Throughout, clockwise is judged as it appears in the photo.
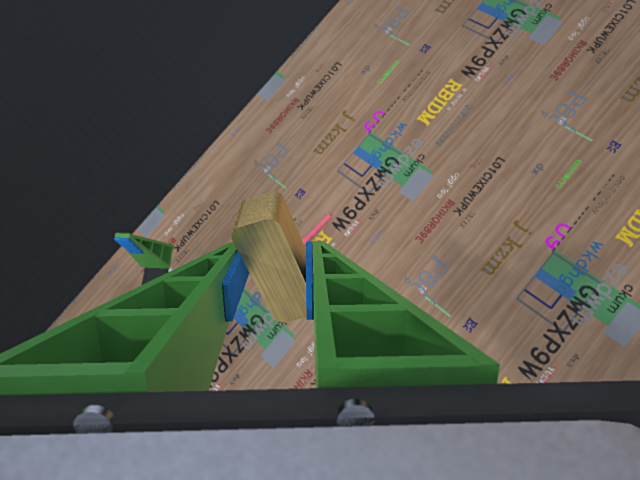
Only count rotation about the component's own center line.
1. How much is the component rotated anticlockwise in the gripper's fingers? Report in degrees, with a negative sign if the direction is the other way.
18.2

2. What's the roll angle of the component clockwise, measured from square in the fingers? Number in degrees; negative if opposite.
-18.2
